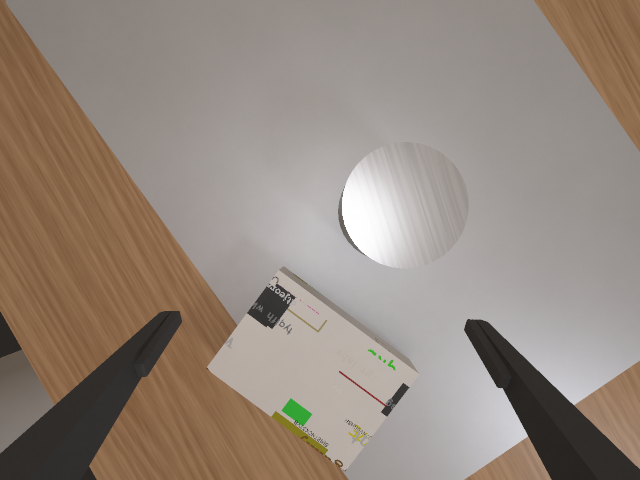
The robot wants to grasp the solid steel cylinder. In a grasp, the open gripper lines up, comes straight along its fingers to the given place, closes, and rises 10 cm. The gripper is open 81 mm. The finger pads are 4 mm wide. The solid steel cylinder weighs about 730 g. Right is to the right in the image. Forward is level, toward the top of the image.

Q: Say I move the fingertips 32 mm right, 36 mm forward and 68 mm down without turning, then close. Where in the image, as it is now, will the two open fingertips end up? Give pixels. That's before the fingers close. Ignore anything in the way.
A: (305, 209) and (463, 213)

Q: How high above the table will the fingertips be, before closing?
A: 18 mm

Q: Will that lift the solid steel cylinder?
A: Yes.

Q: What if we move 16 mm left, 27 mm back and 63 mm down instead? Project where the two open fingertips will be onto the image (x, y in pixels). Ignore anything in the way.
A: (210, 333) and (371, 337)
